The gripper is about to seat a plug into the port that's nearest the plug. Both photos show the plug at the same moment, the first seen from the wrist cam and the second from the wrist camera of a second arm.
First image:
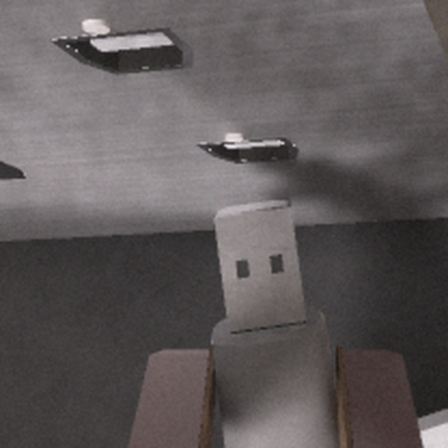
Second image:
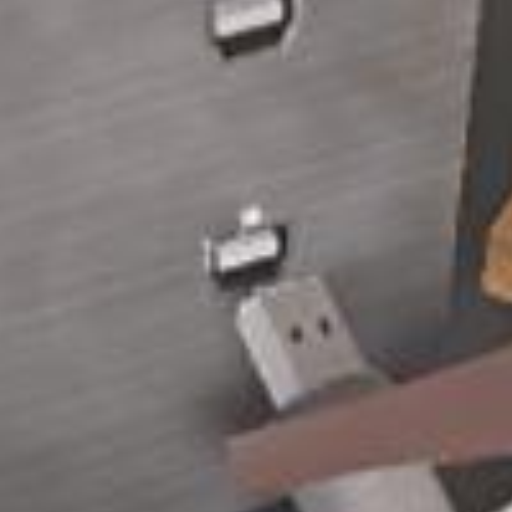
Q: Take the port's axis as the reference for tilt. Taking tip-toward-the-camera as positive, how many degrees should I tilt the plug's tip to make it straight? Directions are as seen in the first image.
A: -17 degrees

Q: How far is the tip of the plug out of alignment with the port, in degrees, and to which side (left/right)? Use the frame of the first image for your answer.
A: 8 degrees, left
